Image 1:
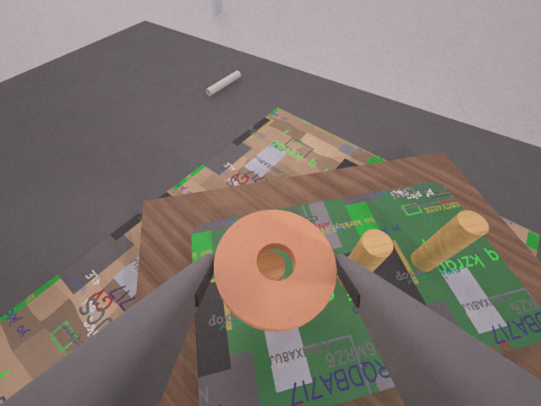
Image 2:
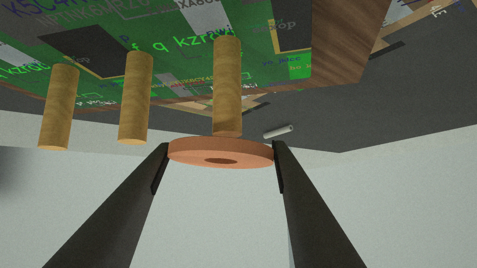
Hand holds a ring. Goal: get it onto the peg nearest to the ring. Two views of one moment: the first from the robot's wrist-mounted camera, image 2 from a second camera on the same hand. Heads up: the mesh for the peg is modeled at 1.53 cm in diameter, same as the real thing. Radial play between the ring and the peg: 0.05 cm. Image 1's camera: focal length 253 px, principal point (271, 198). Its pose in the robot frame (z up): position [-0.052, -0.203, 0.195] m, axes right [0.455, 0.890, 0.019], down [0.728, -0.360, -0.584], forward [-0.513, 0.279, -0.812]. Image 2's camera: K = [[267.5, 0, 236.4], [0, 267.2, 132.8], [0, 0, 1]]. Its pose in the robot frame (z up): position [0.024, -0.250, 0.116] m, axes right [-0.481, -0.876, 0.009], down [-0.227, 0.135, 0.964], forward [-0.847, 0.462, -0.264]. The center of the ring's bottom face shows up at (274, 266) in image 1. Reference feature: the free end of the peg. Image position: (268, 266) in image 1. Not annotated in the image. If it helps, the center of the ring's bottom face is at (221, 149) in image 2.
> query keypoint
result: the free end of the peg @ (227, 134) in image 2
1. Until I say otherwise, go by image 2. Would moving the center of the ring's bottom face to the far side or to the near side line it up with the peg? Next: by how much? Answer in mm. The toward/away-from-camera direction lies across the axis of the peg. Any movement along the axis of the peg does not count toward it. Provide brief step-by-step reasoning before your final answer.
Image 2: leading end at (221, 149), peg at (227, 134)
Image 1: leading end at (274, 266), peg at (268, 266)
Let g be the gap along the axis, d the offset away from image 2's camera, and s the offset to the right in image 2
s ≈ -2.7 mm
In image 2 it looks 7.1 mm out along the axis: 0.97 g + 0.26 d = 7.1
In image 1 it looks 0.0 mm out along the axis: 0.35 g + 0.93 d + 0.05 s = 0.0
Solving: g = 8.1 mm, d = -2.9 mm
Answer: 2.9 mm to the far side

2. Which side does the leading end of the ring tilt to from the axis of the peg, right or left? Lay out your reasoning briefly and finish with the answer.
Leading end at (221, 149)
10 mm back along its center line: (220, 169)
If it were straight, that would be at (221, 169)
The difference has a component of 1.4 px left
At about 2.08 px/mm, that's 1.4 / 2.08 = 0.7 mm
Its back end leans asin(0.7 / 10) = 4° that way, so its leading end points right
Answer: right

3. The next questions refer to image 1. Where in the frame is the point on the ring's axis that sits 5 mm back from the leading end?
(275, 262)

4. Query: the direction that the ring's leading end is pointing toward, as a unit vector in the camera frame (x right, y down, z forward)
[-0.08, 0.58, 0.81]

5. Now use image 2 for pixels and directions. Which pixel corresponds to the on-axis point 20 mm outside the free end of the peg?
(227, 173)

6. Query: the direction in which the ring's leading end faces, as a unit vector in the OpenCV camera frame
[0.06, -0.96, 0.26]

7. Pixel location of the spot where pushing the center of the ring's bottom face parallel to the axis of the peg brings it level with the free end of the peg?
(221, 133)

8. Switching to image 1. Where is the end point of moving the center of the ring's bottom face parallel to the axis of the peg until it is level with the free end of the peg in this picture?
(274, 272)

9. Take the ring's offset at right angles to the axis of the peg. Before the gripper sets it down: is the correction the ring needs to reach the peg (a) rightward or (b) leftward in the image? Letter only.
b

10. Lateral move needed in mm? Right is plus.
-2.6 mm
